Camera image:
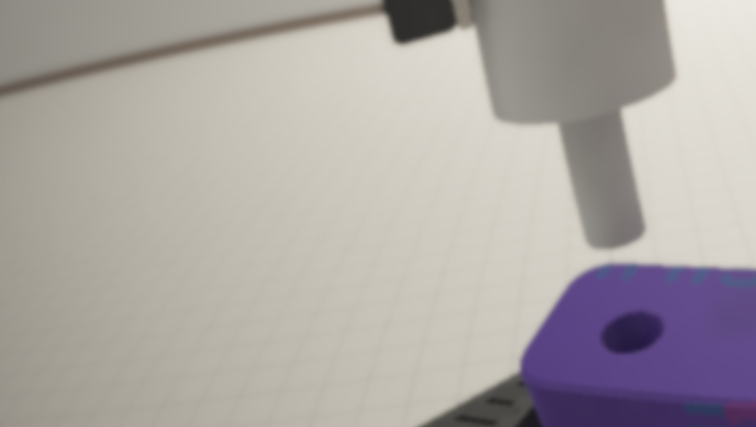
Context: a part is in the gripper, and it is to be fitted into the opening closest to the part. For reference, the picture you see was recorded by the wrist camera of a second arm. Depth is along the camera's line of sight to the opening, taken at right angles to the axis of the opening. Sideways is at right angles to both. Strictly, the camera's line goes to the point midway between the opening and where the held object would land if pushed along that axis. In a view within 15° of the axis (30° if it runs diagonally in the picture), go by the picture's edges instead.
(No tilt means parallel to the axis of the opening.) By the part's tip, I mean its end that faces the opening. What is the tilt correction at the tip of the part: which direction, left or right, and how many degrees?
Right, 2°

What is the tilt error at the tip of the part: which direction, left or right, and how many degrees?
Left, 2°

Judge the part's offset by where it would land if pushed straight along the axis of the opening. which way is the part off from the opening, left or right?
right

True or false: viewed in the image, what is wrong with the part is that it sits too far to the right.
True

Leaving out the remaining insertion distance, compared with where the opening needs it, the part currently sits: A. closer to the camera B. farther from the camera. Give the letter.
A

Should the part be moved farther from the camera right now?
Yes

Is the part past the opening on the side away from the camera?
No

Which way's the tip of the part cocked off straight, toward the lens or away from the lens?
Toward

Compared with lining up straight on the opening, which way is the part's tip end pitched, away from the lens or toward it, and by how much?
Toward the lens, 7°
